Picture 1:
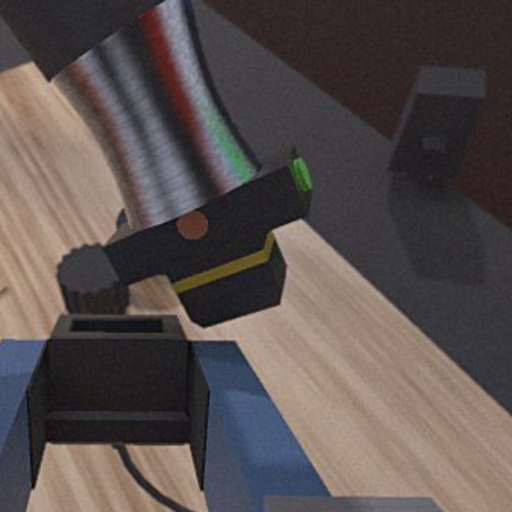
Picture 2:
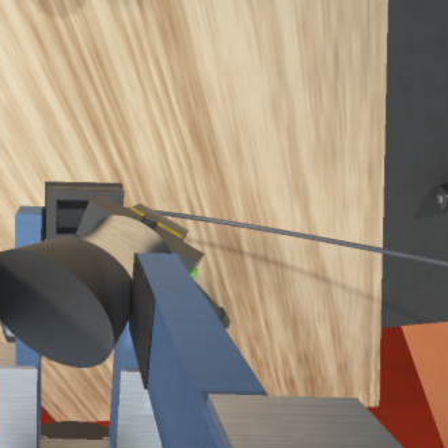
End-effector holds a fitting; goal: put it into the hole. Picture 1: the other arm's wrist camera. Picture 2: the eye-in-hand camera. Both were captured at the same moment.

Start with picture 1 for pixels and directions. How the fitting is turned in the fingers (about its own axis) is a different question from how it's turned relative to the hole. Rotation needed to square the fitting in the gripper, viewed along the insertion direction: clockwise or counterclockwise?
Counterclockwise

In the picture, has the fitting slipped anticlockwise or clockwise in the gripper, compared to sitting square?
clockwise

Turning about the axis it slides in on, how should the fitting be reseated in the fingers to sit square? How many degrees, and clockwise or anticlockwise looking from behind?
21 degrees anticlockwise

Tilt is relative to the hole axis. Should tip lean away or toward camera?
toward

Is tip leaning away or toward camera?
away

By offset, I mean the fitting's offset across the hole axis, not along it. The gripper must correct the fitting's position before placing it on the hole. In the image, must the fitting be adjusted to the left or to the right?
To the left

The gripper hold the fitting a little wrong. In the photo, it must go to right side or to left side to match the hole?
Left side

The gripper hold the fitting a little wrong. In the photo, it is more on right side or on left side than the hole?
Right side

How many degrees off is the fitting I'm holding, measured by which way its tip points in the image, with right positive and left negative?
28°

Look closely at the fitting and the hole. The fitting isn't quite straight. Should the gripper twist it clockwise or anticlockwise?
anticlockwise
